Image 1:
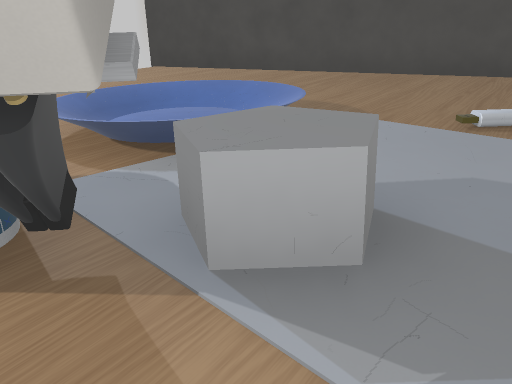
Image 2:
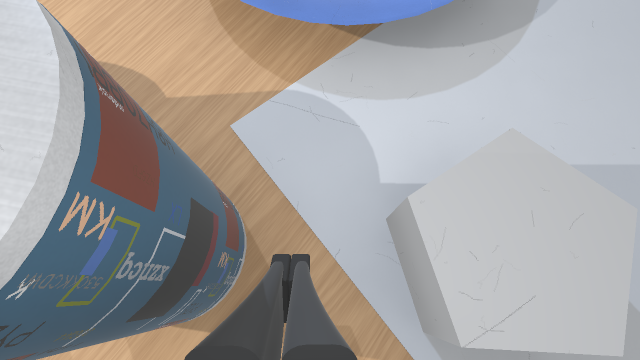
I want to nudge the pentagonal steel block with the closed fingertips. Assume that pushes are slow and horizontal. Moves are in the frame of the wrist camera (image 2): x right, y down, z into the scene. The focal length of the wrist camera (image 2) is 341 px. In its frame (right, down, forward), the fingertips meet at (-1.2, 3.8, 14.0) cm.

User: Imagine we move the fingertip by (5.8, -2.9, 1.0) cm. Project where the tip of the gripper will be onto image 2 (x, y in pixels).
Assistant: (426, 202)

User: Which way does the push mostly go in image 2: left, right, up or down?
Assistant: right

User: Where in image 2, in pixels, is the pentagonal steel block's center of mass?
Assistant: (497, 247)

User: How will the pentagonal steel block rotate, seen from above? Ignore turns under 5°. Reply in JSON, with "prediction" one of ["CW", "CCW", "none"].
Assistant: {"prediction": "CW"}

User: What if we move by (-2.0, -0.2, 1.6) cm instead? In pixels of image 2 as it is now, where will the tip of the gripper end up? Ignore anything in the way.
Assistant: (251, 258)

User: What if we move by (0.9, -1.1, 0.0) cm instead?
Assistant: (312, 247)
